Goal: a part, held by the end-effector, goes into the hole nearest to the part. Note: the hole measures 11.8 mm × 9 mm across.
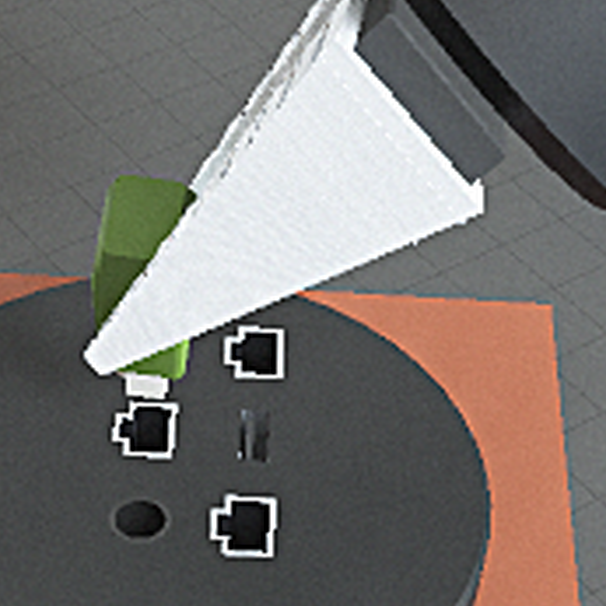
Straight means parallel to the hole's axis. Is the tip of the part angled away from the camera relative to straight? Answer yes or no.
yes

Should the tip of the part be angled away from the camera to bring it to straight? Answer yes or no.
no
